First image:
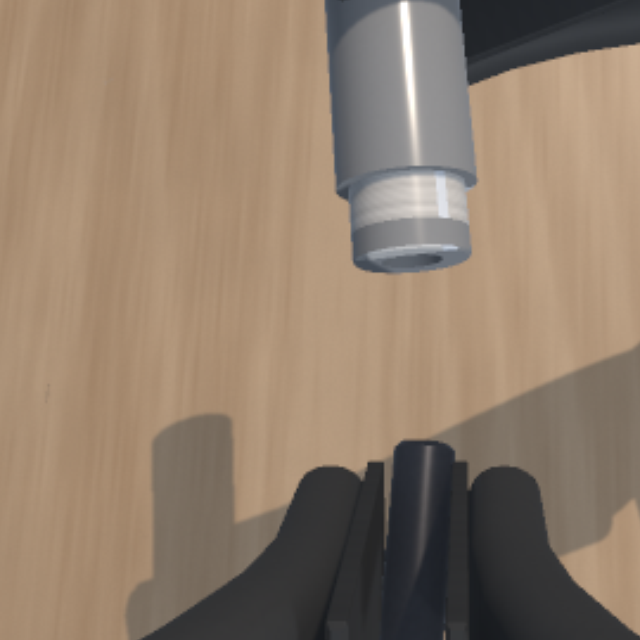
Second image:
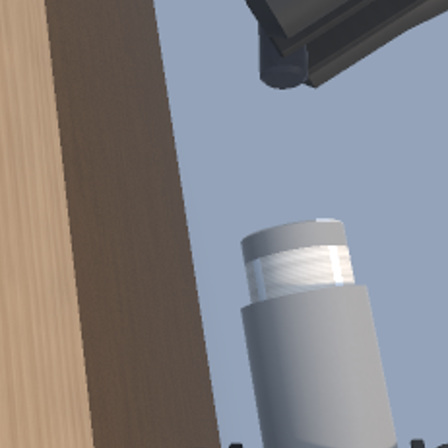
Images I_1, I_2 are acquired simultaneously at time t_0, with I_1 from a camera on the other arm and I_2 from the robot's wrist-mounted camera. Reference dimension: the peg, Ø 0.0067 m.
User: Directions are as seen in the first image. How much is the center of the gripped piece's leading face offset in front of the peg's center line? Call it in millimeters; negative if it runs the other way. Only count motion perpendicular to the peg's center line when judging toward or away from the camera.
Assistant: -0.5

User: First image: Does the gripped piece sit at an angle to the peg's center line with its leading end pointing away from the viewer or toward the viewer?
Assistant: Away

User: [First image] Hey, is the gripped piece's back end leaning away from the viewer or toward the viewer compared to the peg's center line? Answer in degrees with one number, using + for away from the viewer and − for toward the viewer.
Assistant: -6

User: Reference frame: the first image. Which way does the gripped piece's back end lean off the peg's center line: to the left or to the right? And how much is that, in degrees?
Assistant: 9 deg left

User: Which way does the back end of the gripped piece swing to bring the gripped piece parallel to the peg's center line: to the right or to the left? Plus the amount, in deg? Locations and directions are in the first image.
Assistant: 9 deg right
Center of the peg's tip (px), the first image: x=425, y=443
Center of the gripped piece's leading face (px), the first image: x=412, y=261
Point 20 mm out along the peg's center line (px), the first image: x=438, y=268
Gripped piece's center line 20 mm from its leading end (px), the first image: x=399, y=100
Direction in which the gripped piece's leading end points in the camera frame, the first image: [0.07, 0.95, -0.31]
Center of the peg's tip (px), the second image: x=283, y=80
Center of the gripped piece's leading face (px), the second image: x=291, y=231
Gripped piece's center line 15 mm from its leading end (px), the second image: x=312, y=344
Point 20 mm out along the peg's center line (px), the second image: x=288, y=219
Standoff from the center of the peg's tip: 20.8 mm
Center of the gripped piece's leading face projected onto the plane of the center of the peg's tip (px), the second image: x=286, y=90
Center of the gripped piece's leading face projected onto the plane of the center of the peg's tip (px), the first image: x=397, y=442

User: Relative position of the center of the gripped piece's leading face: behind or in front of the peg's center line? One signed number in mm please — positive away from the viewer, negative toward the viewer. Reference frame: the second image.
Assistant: +3.1
